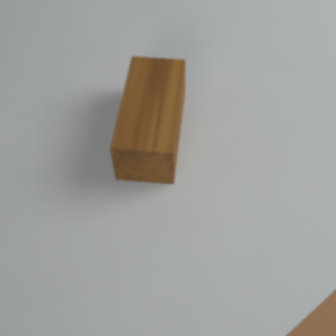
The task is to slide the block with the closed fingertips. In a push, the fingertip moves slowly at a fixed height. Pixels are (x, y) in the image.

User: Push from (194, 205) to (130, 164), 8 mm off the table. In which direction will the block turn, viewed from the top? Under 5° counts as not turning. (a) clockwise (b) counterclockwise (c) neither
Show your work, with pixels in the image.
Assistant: In the image, it goes mostly left.
The center of mass is at (151, 117).
The push's line passes below the center of mass.
Pushing left, below the center of mass, turns it clockwise.
Answer: a
